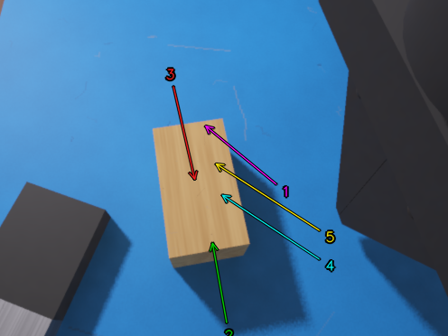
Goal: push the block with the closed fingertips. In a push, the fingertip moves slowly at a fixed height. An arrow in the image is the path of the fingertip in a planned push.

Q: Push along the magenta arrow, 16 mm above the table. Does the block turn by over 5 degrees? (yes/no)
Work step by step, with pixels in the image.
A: The push goes from (276, 184) to (205, 126).
In the image, it goes mostly left.
The center of mass is at (198, 192).
The push's line passes above the center of mass.
Pushing left, above the center of mass, turns it counterclockwise.
Answer: yes
